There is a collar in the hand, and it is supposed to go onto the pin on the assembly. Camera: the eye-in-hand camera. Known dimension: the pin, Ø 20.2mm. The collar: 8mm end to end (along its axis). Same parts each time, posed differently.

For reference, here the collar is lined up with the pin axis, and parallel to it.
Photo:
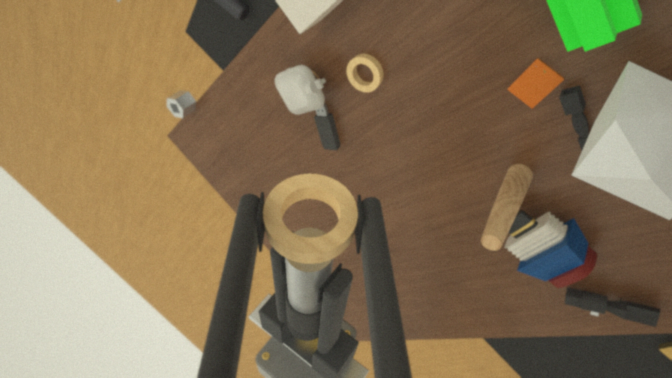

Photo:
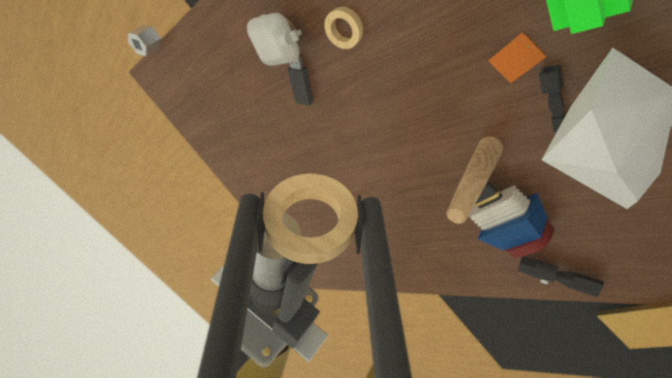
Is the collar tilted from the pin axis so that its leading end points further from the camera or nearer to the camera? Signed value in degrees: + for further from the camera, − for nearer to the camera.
-7.2
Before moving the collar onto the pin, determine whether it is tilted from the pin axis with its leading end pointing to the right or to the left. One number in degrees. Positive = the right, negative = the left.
6.1
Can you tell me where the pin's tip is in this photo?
x=275, y=234
